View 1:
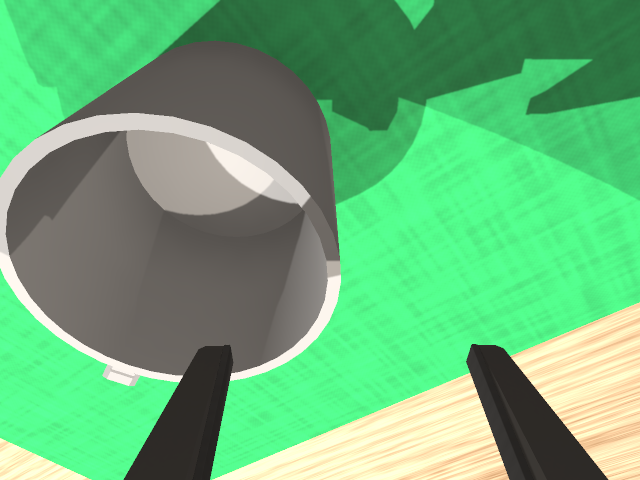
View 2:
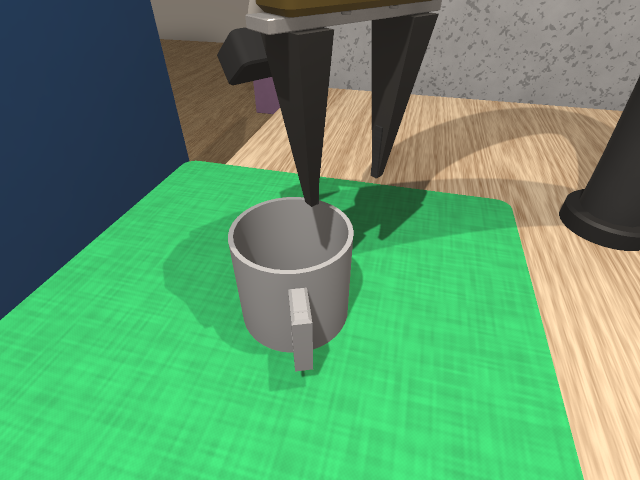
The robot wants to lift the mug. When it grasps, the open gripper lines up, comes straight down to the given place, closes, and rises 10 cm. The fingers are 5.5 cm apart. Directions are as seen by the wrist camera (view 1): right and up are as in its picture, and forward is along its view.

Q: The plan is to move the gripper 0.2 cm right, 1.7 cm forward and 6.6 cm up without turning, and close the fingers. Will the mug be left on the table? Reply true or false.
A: true

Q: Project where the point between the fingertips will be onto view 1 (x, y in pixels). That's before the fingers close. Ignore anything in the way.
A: [352, 94]
